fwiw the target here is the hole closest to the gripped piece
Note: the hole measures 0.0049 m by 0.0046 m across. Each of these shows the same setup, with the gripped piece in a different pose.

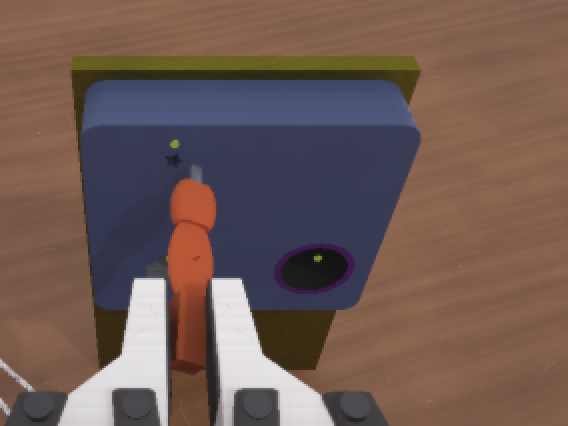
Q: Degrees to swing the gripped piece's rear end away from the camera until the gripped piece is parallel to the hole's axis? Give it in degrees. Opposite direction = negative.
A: -6
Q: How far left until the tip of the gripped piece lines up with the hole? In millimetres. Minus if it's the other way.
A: 4.9
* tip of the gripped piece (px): (195,166)
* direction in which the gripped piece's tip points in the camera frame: [0.09, -0.79, 0.61]

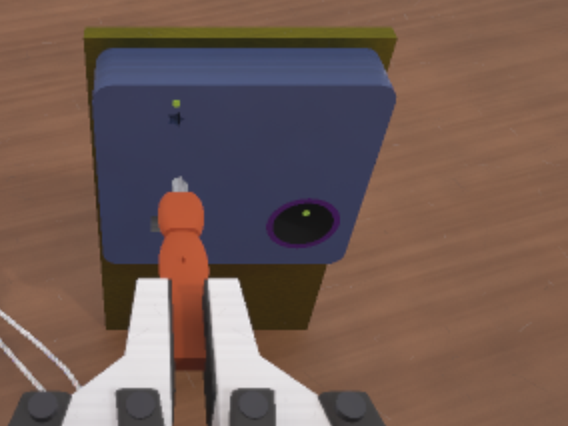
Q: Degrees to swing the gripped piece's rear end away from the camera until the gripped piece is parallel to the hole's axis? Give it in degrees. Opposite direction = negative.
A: 0
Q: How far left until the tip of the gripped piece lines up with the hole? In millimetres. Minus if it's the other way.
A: 0.0
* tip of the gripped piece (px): (178,179)
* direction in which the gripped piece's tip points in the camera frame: [0.00, -0.71, 0.70]
